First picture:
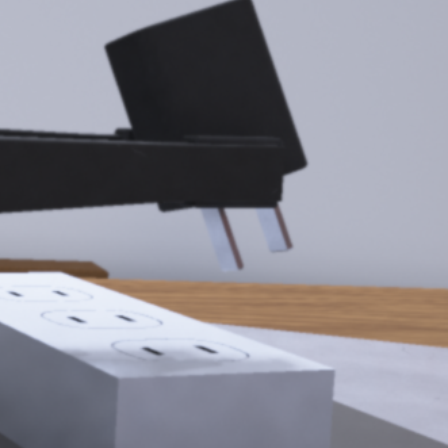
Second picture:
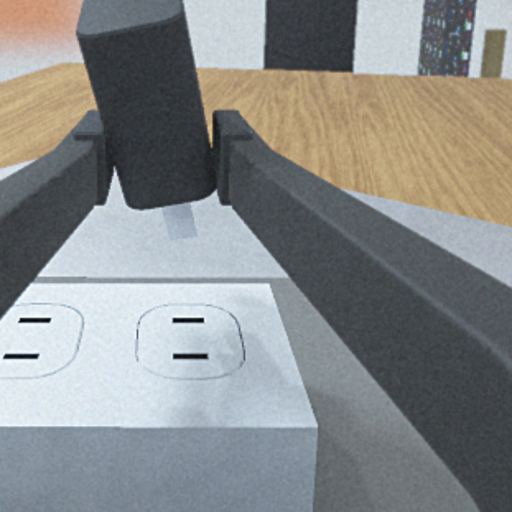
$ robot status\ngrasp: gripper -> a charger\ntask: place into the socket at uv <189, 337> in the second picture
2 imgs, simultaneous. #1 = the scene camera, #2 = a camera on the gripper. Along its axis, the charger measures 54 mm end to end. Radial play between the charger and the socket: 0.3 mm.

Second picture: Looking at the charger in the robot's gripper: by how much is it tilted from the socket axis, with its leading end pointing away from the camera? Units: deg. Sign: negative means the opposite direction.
19
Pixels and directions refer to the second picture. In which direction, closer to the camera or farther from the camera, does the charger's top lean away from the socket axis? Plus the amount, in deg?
19° closer
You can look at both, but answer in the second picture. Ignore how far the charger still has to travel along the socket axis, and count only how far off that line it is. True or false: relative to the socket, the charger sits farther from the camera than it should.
True
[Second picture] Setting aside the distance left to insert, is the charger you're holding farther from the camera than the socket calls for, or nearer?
Farther
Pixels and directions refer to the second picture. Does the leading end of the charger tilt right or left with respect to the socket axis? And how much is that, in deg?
11° right
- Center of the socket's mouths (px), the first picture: (179, 350)
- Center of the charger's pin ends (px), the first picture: (257, 260)
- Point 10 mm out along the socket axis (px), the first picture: (182, 302)
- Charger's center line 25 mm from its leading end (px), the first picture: (219, 148)
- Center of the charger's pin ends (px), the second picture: (182, 219)
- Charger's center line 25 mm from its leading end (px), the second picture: (160, 127)
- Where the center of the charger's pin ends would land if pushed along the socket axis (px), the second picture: (181, 292)
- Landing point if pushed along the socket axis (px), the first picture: (252, 346)
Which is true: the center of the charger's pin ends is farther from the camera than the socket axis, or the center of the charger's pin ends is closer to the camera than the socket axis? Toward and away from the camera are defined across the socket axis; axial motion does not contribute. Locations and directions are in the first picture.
Farther
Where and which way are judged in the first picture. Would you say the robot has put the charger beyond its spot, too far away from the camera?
Yes
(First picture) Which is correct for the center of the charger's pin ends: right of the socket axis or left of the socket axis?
Right
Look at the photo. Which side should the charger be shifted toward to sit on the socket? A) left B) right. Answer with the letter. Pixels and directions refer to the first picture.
A
